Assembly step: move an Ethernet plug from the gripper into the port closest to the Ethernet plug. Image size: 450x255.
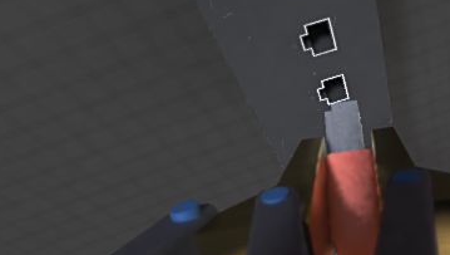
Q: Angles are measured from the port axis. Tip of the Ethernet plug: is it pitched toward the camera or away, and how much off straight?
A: Toward, 7°
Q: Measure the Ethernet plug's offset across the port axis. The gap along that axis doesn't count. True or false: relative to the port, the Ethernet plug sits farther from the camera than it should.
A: True
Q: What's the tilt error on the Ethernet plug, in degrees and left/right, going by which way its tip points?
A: 11° right
